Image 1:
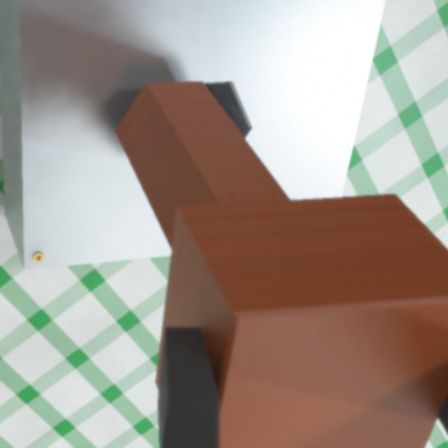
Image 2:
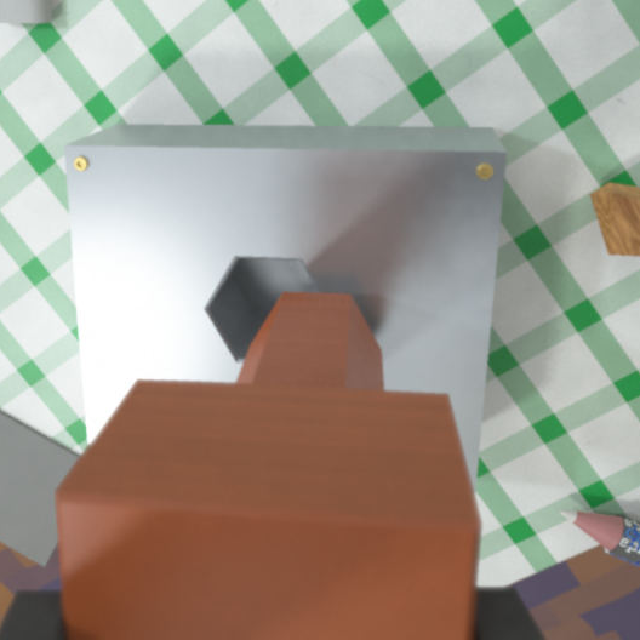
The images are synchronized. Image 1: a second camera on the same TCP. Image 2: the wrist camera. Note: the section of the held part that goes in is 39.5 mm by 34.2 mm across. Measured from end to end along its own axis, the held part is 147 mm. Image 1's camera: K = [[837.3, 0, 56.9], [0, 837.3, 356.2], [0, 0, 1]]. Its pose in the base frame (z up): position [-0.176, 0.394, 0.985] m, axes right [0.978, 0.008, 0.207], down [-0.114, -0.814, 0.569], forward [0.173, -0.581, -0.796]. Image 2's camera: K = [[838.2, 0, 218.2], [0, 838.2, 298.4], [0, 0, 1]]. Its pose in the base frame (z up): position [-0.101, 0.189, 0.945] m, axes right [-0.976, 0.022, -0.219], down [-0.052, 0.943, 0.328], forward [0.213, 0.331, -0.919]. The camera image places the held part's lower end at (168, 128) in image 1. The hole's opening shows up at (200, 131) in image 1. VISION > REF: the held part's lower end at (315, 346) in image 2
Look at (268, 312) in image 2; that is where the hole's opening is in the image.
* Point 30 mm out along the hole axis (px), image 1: (229, 162)
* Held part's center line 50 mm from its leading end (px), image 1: (208, 195)
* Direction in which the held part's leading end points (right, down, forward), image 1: [-0.15, -0.63, 0.76]
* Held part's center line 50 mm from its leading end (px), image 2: (304, 411)
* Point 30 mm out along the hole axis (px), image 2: (250, 348)
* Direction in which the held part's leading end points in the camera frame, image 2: [0.16, -0.27, 0.95]
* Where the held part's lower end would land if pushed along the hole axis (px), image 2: (319, 333)
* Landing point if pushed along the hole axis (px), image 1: (159, 118)
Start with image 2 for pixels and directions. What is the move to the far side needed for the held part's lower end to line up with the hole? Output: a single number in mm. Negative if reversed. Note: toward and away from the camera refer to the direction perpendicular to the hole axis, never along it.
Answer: -0.5
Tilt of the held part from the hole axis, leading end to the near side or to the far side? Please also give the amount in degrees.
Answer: Far side, 5 degrees
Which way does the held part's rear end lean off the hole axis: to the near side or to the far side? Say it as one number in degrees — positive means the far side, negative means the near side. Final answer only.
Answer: -5
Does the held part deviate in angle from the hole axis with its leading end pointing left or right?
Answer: Left
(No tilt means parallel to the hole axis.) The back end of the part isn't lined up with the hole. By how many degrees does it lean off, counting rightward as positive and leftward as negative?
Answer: +2°
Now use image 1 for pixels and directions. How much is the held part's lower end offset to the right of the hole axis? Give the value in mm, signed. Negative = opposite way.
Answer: -16.3
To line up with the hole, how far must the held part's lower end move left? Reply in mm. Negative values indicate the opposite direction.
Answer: -16.3
